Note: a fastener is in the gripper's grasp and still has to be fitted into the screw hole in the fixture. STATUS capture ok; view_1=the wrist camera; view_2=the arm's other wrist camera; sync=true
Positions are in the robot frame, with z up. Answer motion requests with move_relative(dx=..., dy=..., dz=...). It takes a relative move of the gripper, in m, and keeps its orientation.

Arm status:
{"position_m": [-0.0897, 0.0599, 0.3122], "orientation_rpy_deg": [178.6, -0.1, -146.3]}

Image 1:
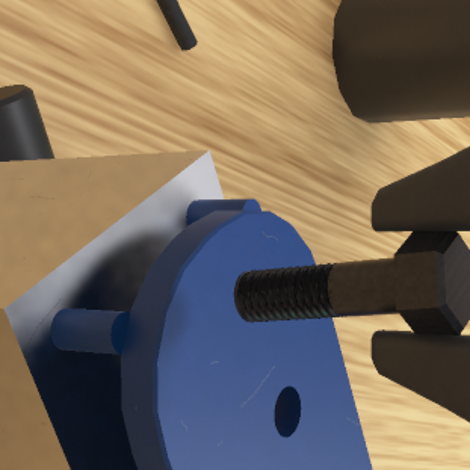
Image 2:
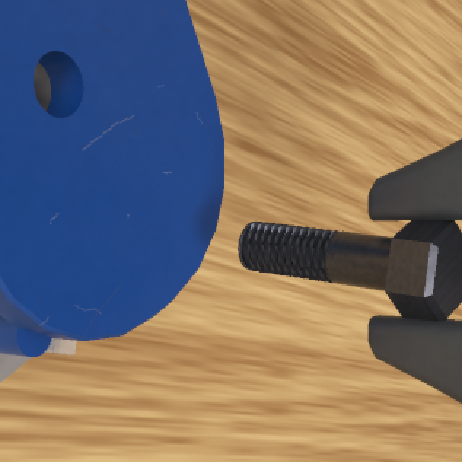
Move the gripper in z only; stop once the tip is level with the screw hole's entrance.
move_relative(dx=0.0000, dy=0.0000, dz=-0.0085)
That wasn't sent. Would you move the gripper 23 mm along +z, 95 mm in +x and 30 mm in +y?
move_relative(dx=0.0950, dy=0.0300, dz=0.0230)
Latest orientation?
[178.6, -0.1, -146.3]
